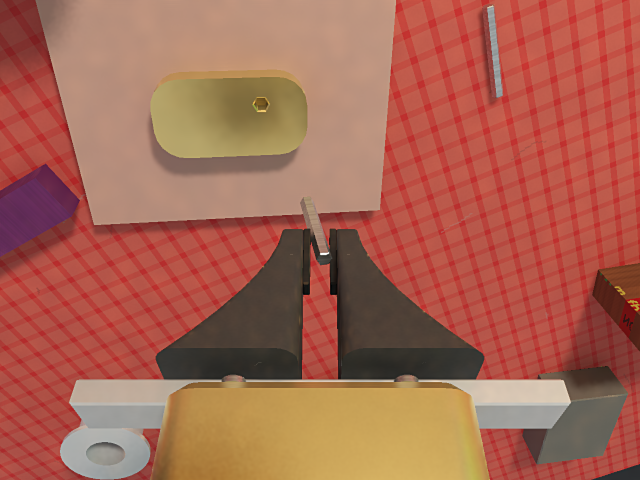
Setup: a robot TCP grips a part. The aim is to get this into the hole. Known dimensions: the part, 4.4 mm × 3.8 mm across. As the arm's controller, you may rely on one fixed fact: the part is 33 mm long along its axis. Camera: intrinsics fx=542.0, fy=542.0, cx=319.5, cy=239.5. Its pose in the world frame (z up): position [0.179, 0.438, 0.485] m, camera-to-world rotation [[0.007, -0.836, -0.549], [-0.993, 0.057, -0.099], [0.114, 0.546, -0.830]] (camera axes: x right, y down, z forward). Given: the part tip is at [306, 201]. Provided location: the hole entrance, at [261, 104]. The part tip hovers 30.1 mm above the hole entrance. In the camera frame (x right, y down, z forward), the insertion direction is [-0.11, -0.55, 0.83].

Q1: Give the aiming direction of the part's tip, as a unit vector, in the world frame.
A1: [-0.03, 0.05, -1.00]
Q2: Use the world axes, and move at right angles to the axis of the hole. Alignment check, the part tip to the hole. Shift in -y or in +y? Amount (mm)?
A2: 12.4 mm +y
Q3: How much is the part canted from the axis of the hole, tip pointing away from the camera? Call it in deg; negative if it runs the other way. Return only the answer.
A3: +1
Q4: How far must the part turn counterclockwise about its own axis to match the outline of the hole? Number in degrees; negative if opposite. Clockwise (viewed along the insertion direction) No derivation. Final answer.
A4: 0
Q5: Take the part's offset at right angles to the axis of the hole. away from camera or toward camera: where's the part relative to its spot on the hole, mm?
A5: away from camera, 22.5 mm
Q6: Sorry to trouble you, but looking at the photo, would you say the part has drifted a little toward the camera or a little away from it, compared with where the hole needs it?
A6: away
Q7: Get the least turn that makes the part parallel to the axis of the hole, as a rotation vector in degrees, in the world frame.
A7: [-3, -2, 0]
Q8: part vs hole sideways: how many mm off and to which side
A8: 10.2 mm, right
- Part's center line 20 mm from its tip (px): [316, 234]
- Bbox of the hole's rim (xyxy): [254, 98, 268, 110]
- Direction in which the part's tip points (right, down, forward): [-0.16, -0.52, 0.84]
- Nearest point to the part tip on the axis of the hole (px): [263, 139]
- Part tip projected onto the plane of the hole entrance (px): [298, 161]
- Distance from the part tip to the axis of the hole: 24.7 mm
